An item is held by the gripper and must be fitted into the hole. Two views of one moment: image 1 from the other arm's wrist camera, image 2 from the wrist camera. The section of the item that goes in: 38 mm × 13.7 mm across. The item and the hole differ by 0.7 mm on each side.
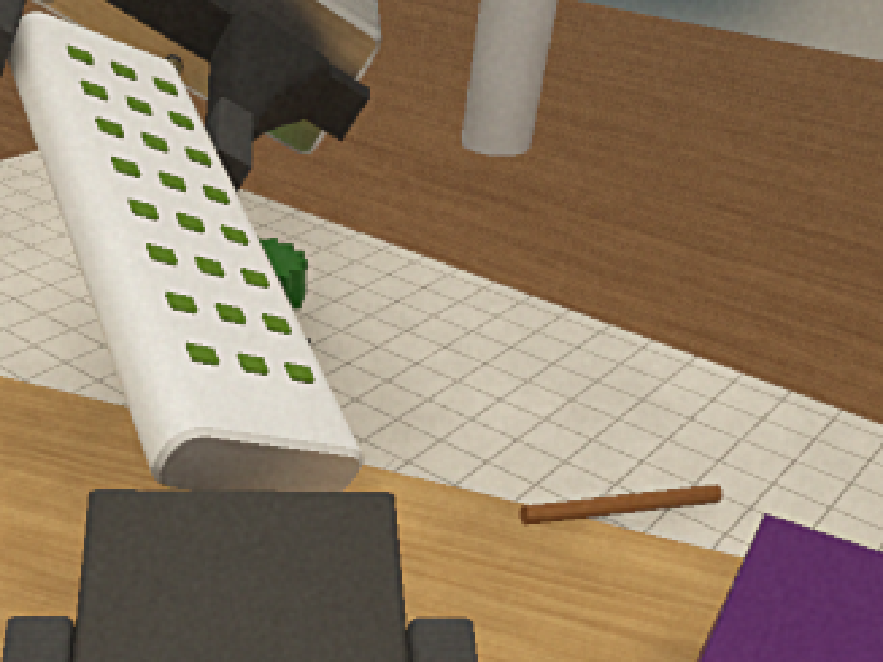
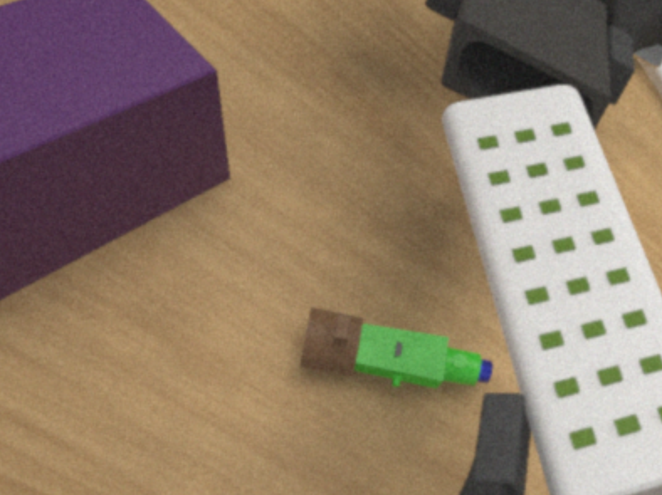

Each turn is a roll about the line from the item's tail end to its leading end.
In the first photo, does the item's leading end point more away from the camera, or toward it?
Toward
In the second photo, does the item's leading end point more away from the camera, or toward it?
Away
